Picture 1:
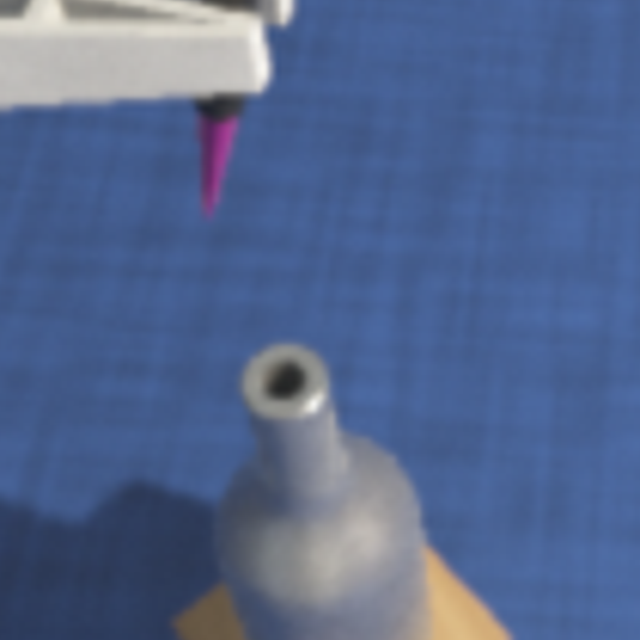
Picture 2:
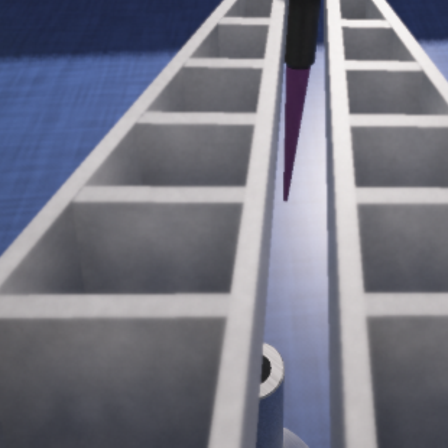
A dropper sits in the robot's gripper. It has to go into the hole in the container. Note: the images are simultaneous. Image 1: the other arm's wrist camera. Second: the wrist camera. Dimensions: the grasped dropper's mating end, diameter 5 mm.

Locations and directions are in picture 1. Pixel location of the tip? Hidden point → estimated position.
[207, 216]

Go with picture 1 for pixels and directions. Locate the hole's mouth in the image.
[283, 380]

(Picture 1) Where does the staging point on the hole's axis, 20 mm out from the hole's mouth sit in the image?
[268, 316]

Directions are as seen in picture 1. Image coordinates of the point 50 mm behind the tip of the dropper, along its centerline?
[229, 6]

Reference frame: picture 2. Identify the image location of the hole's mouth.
[255, 369]

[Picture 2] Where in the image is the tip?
[285, 200]

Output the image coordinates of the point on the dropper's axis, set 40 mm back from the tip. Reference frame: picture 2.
[303, 14]

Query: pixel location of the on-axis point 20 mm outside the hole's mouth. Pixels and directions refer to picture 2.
[255, 311]

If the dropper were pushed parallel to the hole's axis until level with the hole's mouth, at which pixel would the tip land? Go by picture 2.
[282, 378]

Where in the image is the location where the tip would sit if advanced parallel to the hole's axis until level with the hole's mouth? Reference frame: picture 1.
[259, 412]

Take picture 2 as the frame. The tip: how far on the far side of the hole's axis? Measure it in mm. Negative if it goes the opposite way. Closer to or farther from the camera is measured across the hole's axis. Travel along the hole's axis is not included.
-2.7

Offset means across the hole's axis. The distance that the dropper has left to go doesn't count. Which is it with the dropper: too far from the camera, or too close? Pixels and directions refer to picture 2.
Too close to the camera, 2.7 mm.

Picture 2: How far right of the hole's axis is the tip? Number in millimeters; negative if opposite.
6.4

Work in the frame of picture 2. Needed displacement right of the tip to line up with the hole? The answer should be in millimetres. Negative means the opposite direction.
-6.4

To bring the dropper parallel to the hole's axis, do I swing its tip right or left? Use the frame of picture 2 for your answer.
Right

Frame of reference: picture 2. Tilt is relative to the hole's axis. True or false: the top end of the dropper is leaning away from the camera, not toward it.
True

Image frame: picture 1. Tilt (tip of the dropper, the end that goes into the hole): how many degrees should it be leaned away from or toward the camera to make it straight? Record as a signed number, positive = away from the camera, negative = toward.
-9°
